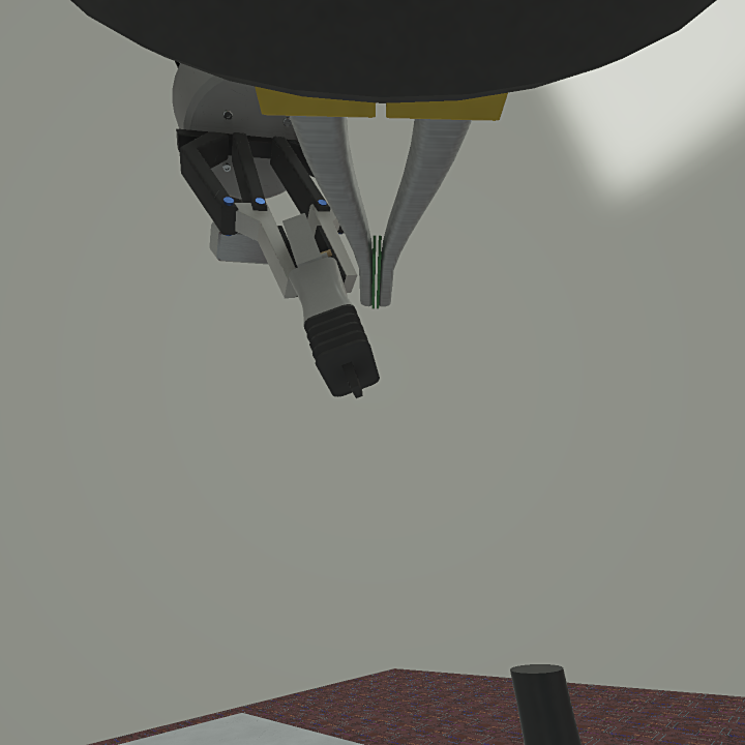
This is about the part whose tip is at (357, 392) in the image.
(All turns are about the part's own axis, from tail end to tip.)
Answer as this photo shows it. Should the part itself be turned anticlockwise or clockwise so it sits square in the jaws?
Clockwise
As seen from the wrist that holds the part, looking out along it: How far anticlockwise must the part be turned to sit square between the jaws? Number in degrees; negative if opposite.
27
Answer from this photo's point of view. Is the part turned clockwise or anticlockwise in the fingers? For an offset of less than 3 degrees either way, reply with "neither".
Anticlockwise
